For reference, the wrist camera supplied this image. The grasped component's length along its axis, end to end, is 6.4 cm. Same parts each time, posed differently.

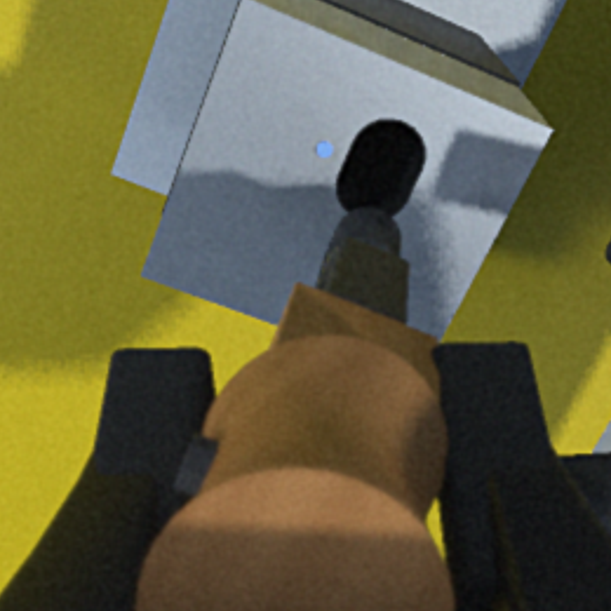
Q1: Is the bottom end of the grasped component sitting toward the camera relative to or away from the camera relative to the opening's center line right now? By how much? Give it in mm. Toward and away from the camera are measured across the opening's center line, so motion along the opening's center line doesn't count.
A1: Away, 6.2 mm
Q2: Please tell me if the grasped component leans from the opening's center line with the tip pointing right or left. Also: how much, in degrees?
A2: Right, 6°
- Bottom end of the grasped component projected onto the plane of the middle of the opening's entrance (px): (357,222)

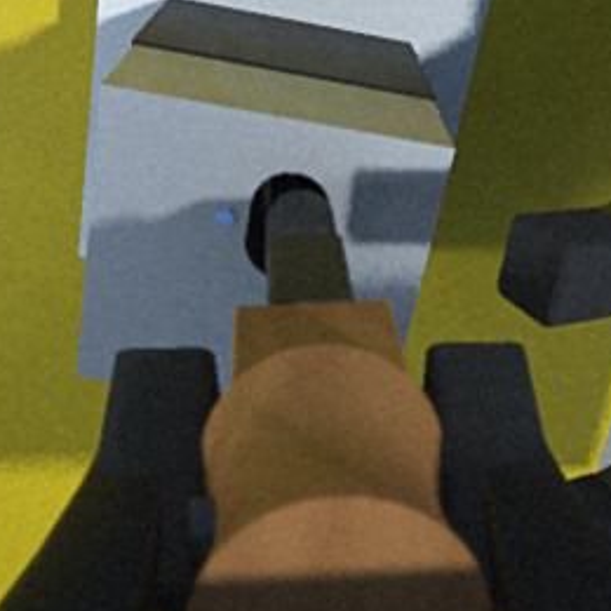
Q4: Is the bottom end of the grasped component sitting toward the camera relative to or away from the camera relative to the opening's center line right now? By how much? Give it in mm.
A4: Away, 0.2 mm
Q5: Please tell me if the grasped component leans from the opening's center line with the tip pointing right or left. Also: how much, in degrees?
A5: Left, 3°
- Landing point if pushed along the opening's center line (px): (301,229)

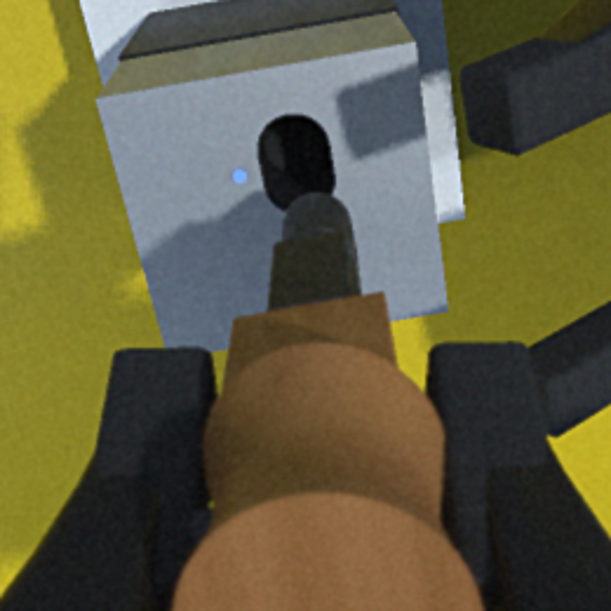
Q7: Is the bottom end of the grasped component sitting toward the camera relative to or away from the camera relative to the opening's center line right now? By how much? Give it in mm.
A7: Away, 4.1 mm
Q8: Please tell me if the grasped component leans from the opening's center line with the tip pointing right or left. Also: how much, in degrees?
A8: Right, 2°
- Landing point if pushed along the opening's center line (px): (315,193)

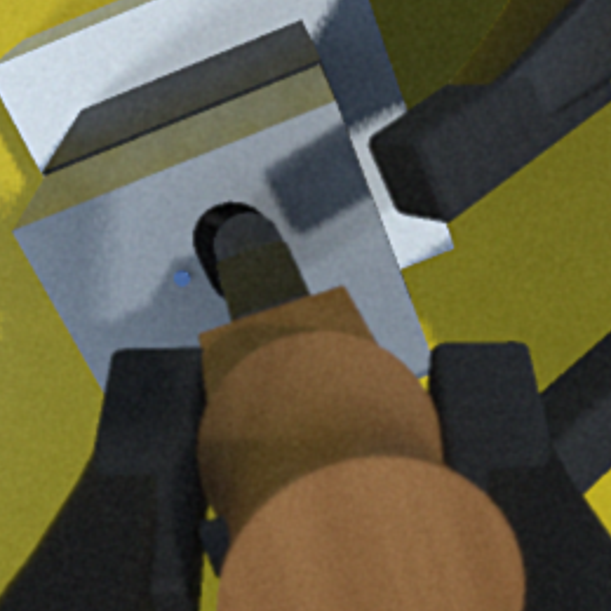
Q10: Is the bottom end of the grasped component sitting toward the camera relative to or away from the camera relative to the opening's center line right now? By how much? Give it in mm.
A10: Toward, 0.5 mm
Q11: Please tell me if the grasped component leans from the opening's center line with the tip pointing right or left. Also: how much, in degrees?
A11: Left, 5°
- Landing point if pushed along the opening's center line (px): (252,250)

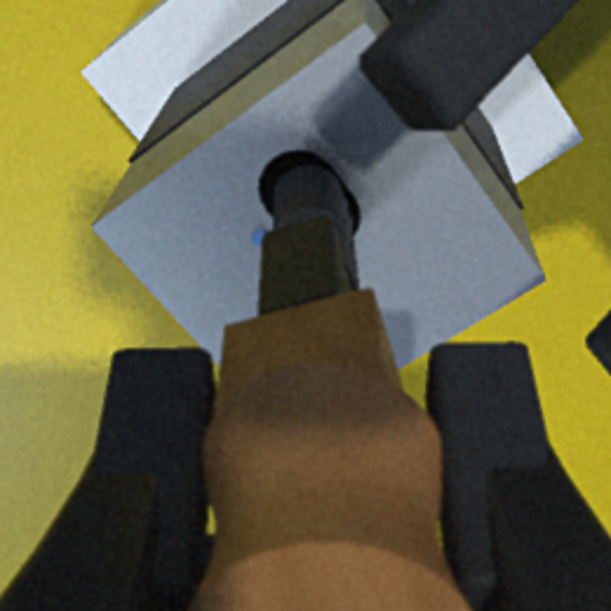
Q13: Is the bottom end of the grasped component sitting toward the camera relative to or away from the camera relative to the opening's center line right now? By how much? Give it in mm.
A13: Away, 0.1 mm
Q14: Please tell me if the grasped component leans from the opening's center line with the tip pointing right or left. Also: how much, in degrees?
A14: Left, 4°
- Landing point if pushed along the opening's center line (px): (314,204)

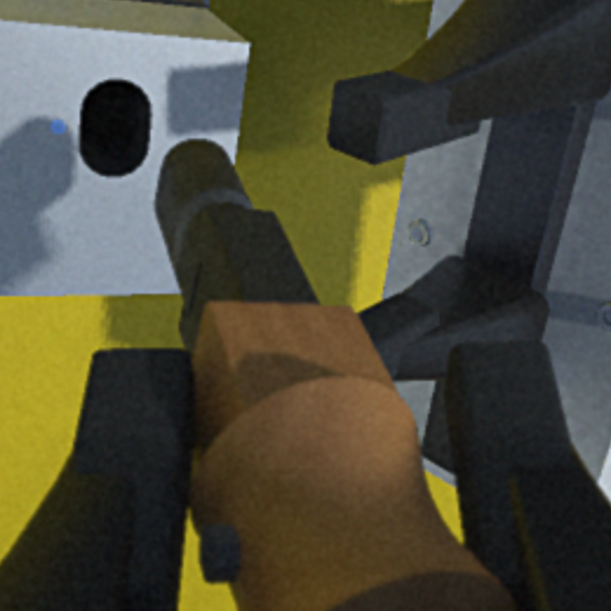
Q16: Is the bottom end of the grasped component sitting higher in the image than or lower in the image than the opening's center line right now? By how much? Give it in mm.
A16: Higher, 2.2 mm
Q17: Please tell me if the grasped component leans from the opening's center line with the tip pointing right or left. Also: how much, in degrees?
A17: Right, 4°
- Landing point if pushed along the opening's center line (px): (139,110)
